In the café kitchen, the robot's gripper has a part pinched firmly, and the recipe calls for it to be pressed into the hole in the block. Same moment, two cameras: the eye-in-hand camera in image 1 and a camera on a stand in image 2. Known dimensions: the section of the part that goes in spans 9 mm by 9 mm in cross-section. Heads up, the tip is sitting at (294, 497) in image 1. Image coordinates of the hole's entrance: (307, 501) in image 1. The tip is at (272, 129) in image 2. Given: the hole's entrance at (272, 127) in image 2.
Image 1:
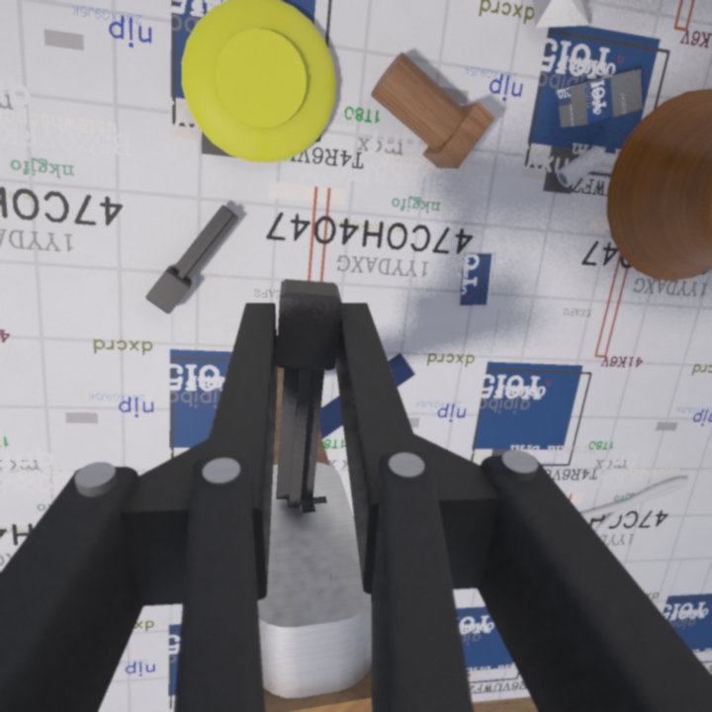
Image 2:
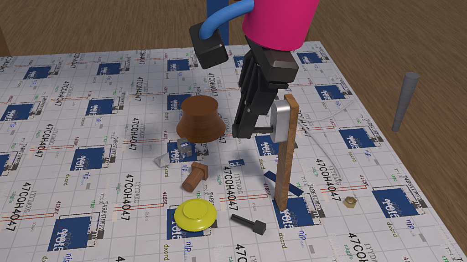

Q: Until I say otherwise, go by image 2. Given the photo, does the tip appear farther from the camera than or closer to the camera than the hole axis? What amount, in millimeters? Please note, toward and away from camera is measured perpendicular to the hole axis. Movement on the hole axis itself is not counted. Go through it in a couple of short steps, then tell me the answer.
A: Image 2: tip at (272, 129), hole at (272, 127)
Image 1: tip at (294, 497), hole at (307, 501)
Let g be the gap along the axis, d the offset away from image 2's camera, and s the offset downward in image 2
s ≈ 2.9 mm
In image 2 it looks 0.1 mm out along the axis: 0.96 g + 0.28 d = 0.1
In image 1 it looks -3.1 mm across the axis (right is positive): 0.72 d - 0.69 s = -3.1
Solving: g = 0.5 mm, d = -1.5 mm
=> Closer, 1.5 mm
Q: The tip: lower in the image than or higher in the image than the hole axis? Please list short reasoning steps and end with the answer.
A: Tip at (272, 129), hole at (272, 127)
Gap along the axis ≈ 0.6 mm
Pushed straight in, it lands at (272, 129)
Its miss has a component of 2.2 px down in the image
Scale that way ≈ 0.77 px/mm
Offset = 2.2 / 0.77 = 2.9 mm
=> Lower
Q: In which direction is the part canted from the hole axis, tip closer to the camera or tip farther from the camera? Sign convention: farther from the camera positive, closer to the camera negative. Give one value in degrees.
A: -2
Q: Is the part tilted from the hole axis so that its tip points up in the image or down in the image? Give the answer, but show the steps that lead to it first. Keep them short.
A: Tip at (272, 129)
50 mm back along its center line: (234, 130)
If it were straight, that would be at (235, 134)
The difference has a component of 4.1 px up in the image
At about 0.78 px/mm, that's 4.1 / 0.78 = 5.3 mm
Its tail end leans asin(5.3 / 50) = 6° that way, so its tip points down in the image
=> Down
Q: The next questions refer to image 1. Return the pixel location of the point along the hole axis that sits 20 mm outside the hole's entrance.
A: (305, 426)
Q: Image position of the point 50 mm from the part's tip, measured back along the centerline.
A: (309, 299)
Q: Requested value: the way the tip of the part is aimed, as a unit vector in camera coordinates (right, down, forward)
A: [-0.10, 0.93, 0.36]
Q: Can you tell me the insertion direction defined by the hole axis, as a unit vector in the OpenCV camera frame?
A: [0.00, 0.95, 0.32]
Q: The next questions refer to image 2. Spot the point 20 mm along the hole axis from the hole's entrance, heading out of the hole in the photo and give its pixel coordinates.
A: (257, 129)
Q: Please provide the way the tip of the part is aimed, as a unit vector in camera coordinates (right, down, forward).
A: [0.99, -0.03, 0.15]
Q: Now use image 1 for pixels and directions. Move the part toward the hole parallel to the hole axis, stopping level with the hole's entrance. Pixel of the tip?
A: (294, 499)
